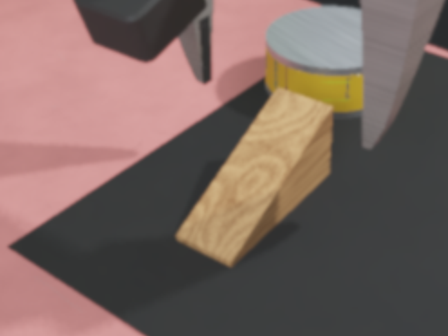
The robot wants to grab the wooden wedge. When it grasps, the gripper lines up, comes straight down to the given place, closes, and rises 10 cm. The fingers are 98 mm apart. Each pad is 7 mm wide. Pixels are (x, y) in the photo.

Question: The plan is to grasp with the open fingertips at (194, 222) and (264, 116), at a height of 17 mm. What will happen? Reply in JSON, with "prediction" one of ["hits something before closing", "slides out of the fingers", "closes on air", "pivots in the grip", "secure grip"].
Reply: {"prediction": "slides out of the fingers"}
